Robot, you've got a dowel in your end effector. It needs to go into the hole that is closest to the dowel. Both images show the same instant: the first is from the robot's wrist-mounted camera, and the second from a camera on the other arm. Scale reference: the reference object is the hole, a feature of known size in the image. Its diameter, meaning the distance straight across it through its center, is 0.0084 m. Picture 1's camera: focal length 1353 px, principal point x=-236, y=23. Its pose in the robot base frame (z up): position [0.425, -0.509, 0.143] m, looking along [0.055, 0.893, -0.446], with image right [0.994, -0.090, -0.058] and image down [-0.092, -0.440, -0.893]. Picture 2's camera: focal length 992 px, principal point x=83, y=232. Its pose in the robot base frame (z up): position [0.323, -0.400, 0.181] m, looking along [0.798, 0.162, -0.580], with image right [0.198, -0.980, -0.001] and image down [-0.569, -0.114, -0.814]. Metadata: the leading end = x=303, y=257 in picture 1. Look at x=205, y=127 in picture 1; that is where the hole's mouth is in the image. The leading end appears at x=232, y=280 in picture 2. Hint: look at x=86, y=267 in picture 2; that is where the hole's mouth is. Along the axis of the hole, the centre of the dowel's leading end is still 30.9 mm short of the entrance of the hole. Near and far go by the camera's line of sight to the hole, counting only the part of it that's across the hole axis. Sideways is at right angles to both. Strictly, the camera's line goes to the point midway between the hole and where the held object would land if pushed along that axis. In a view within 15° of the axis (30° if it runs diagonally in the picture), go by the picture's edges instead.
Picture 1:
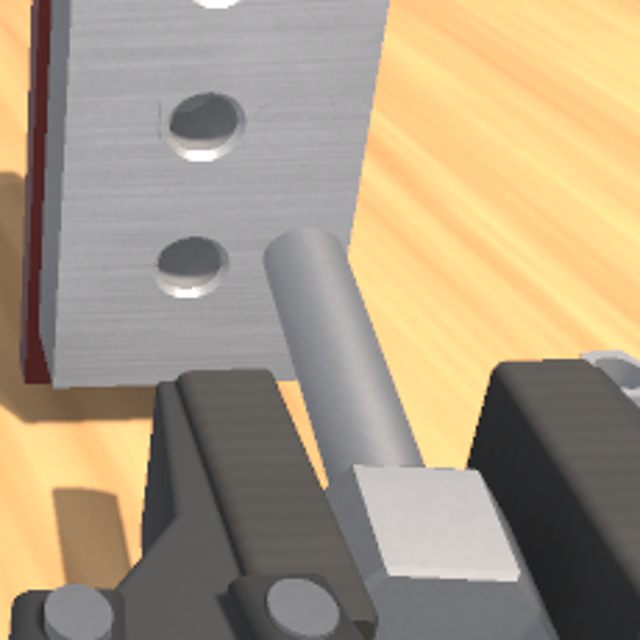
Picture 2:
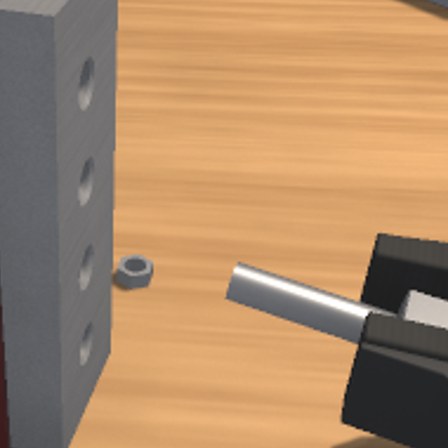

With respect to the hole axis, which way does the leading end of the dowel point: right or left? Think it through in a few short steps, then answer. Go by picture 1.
Leading end at x=303, y=257
30 mm back along its center line: x=383, y=497
If it were straight, that would be at x=422, y=471
The difference has a component of 47.2 px left
At about 12.2 px/mm, that's 47.2 / 12.2 = 3.9 mm
Its back end leans asin(3.9 / 30) = 7° that way, so its leading end points right
Answer: Right
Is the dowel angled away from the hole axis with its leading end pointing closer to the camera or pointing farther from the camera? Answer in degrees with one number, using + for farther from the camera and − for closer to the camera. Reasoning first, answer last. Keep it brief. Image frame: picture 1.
If it were straight, the dowel would be seen about 41° from end-on
It's seen about 44° from end-on
Its back end leans 44 - 41 = 3° farther from the camera, so its leading end points closer to the camera
Answer: -3
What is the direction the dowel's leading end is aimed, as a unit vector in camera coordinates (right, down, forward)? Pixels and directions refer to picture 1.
[0.10, -0.54, 0.83]
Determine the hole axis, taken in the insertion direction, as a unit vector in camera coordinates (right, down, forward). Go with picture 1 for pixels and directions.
[0.02, -0.45, 0.89]
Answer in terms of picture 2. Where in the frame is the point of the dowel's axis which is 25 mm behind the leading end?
x=352, y=321
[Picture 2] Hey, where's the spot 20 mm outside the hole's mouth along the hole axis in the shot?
x=178, y=285
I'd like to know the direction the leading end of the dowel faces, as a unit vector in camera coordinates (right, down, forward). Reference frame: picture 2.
[-0.92, -0.31, 0.25]
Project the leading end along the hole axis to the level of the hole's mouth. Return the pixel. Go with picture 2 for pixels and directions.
x=89, y=253
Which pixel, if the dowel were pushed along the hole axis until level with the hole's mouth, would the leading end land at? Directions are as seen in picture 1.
x=220, y=108
